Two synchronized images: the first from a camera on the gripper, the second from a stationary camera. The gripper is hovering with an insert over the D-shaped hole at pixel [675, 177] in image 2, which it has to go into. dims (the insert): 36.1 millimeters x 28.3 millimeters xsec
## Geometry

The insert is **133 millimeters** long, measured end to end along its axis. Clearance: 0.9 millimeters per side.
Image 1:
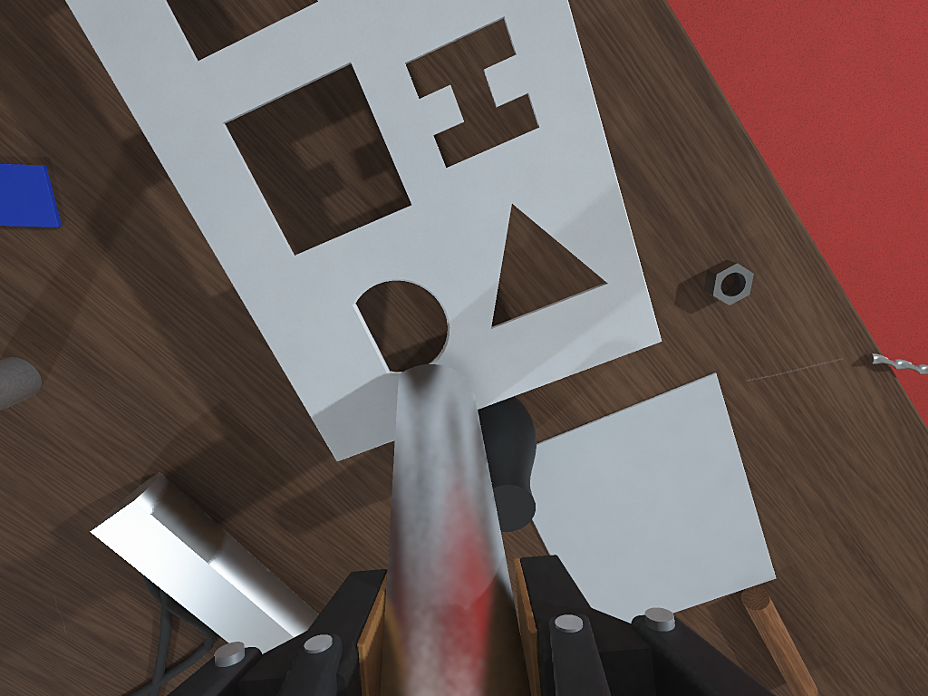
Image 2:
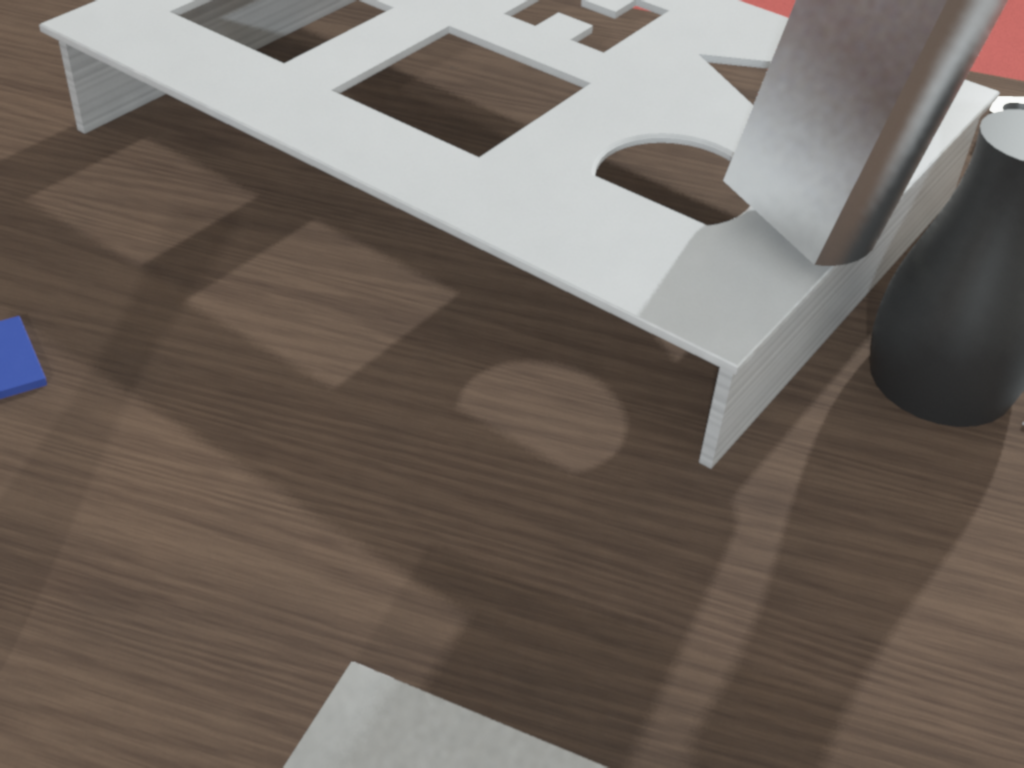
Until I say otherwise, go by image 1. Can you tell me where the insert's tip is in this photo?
[430, 403]

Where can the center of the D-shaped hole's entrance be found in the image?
[398, 329]

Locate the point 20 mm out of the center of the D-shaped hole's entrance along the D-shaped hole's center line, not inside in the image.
[392, 347]

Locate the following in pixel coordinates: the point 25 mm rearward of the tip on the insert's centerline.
[432, 445]

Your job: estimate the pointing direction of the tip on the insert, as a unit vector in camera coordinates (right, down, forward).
[-0.09, -0.48, 0.87]

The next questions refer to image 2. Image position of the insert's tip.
[800, 209]

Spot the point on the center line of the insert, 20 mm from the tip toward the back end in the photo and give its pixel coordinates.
[834, 136]

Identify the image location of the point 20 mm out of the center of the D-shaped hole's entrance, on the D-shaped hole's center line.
[688, 101]

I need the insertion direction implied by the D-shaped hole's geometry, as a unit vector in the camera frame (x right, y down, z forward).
[-0.05, 0.74, 0.68]

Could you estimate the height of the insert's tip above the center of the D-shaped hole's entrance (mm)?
5 mm

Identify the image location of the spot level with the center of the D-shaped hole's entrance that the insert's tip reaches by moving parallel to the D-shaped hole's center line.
[795, 229]

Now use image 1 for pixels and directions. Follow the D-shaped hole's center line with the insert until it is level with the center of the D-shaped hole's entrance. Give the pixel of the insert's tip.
[430, 397]

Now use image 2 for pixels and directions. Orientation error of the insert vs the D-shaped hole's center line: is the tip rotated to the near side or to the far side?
far side

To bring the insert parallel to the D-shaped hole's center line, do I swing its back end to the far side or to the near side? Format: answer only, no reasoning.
far side

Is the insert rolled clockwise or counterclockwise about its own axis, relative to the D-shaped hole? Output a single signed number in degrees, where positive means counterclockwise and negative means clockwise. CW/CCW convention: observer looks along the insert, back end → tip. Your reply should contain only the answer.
-17

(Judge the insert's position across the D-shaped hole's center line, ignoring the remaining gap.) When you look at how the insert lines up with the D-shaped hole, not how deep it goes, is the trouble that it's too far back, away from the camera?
No

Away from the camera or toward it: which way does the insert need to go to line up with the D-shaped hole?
away

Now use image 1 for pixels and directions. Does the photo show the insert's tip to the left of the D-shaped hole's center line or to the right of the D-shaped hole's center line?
right

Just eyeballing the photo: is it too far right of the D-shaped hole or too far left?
It's too far right.

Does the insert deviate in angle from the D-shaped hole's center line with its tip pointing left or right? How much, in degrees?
left, 6°

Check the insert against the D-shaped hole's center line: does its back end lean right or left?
right
